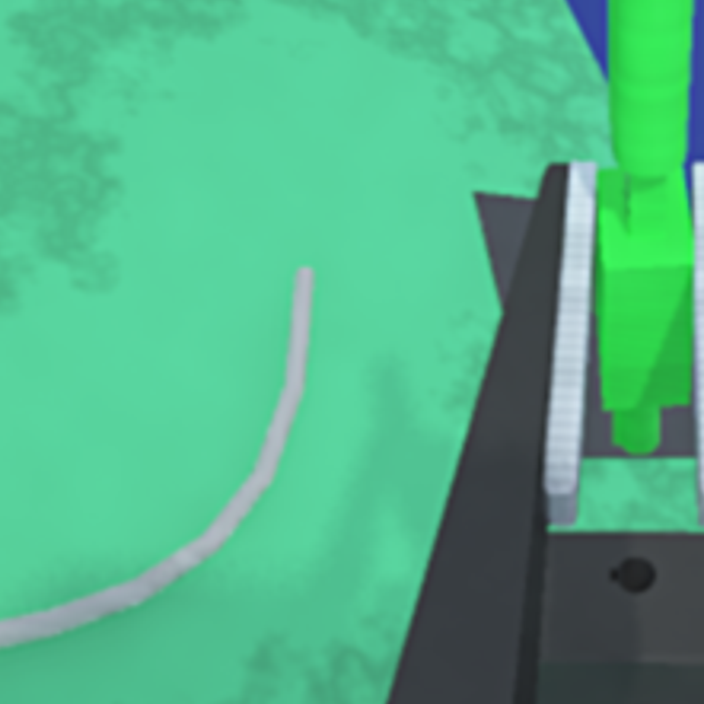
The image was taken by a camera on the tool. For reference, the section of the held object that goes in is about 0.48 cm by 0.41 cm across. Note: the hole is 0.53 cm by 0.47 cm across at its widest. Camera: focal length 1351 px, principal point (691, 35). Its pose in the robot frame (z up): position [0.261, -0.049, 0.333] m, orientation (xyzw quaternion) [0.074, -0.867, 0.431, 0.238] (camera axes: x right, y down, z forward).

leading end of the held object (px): (639, 438)
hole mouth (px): (636, 574)
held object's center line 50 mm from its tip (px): (647, 51)
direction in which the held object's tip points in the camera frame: [-0.04, 0.80, 0.60]
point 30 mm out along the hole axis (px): (639, 413)
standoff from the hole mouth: 2.94 cm
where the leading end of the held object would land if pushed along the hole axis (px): (635, 596)
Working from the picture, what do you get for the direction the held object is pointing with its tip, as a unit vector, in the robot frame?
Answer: [-0.44, 0.02, -0.90]
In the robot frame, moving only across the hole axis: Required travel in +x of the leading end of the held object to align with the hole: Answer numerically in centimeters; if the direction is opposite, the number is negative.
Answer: -0.01
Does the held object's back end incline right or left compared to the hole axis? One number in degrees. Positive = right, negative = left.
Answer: 0
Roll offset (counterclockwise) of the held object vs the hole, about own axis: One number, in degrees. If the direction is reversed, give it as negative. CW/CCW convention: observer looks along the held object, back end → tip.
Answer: 6
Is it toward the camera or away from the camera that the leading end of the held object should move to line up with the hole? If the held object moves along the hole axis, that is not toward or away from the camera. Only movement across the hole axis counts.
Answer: away
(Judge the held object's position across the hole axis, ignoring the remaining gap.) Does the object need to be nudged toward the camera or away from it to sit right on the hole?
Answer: Away from it
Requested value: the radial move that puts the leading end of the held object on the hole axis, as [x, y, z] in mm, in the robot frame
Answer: [-0.1, -2.7, 0.0]
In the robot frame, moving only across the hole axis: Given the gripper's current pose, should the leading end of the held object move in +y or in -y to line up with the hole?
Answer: -y
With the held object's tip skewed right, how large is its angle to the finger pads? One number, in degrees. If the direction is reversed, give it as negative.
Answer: 0
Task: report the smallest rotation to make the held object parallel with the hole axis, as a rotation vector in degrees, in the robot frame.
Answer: [0, 0, 0]
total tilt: 0°
